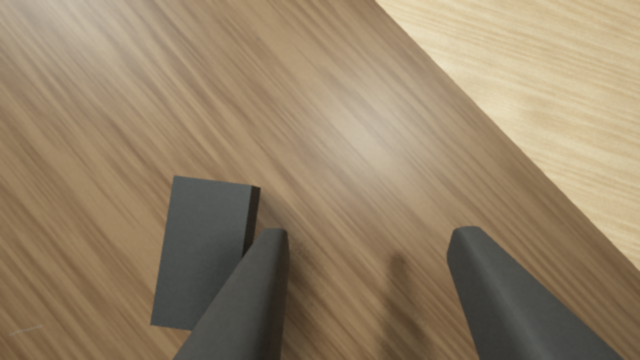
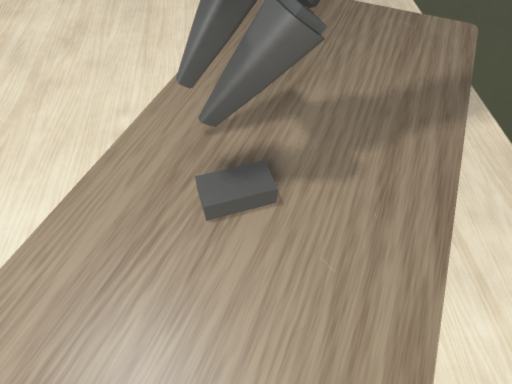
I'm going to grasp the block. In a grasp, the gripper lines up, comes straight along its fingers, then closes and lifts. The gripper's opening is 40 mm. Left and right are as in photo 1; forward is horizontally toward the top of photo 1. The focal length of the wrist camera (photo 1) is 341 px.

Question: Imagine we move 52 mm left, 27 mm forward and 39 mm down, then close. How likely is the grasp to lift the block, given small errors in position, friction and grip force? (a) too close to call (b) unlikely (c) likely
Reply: c
